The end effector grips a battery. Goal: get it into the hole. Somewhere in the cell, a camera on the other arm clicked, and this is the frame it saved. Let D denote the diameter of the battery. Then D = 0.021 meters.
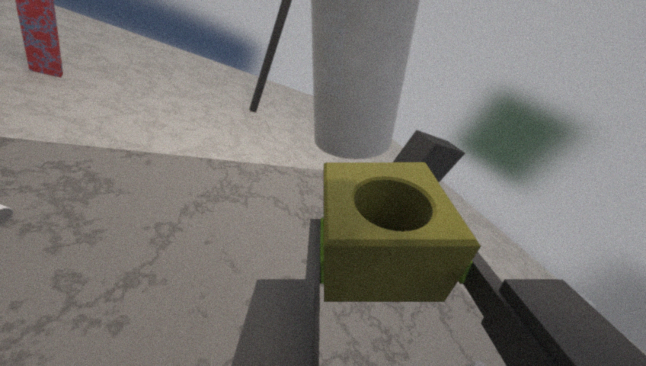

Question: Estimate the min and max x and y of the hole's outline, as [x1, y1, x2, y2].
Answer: [354, 177, 433, 229]
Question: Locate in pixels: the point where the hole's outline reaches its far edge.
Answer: (393, 178)
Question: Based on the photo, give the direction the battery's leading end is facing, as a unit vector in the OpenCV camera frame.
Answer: [0.00, 0.80, 0.60]
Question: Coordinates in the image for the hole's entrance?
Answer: (392, 200)
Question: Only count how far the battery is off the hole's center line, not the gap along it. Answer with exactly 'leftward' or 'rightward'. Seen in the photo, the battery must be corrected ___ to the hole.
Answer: rightward
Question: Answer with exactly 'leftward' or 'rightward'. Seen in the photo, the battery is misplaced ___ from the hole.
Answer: leftward
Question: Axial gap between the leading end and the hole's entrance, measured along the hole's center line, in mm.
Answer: 18.2 mm
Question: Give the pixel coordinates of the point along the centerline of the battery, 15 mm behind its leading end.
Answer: (356, 83)
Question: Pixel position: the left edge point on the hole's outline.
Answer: (354, 193)
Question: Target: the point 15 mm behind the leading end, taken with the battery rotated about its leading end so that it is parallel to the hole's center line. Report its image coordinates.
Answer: (356, 83)
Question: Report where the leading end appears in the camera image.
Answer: (352, 140)
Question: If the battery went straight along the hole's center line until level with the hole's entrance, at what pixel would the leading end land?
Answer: (347, 191)
